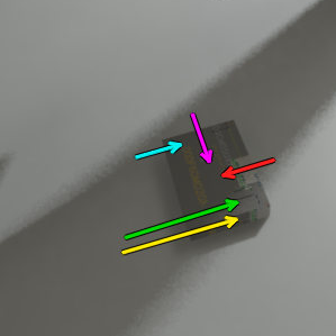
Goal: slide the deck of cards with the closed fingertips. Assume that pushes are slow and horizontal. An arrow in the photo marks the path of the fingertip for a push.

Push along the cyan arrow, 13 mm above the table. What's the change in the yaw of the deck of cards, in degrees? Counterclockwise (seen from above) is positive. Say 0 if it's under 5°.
-17

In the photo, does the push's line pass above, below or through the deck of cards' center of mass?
Above it

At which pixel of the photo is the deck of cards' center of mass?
(213, 176)

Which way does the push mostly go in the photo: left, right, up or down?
right

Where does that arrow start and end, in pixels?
From (136, 157) to (179, 144)
